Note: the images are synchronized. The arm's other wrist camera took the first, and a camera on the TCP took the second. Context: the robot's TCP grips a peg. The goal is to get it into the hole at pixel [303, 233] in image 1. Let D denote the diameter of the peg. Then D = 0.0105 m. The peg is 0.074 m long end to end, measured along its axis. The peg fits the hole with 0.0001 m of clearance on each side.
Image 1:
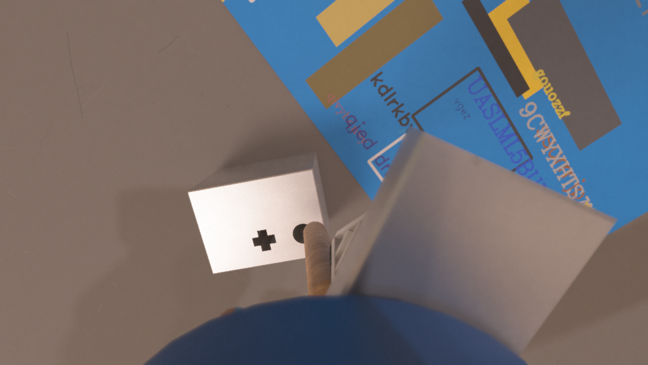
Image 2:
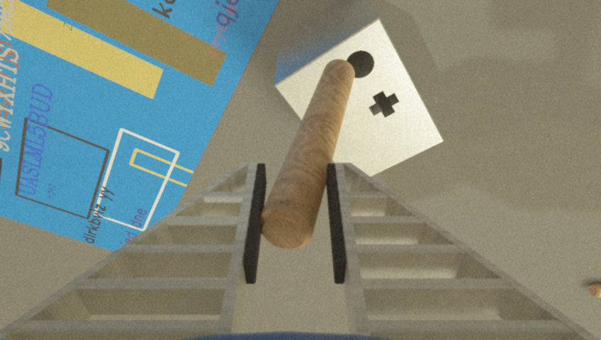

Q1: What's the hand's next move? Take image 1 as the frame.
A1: Tilt the peg's rear end 3° to the left and 12° away from the viewer, pivoting on its tip. Move the peg 0.005 m to the left and 0.008 m away from the viewer. Then guide it straight in.

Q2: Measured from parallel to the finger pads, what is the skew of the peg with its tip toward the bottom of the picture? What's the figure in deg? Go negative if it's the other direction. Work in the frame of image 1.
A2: 13
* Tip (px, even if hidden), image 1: (314, 232)
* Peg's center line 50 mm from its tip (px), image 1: (323, 268)
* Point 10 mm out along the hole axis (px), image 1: (302, 242)
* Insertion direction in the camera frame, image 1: [0.00, -0.27, 0.96]
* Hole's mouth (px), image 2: (359, 64)
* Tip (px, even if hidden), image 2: (339, 72)
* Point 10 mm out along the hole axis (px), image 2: (363, 75)
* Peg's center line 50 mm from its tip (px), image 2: (309, 158)
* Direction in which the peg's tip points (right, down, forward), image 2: [0.22, -0.60, 0.77]
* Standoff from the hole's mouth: 0.014 m
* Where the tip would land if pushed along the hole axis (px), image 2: (336, 57)
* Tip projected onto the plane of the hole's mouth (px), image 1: (315, 220)

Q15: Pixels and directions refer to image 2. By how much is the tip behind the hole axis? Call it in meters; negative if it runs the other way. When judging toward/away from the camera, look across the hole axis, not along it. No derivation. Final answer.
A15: -0.006
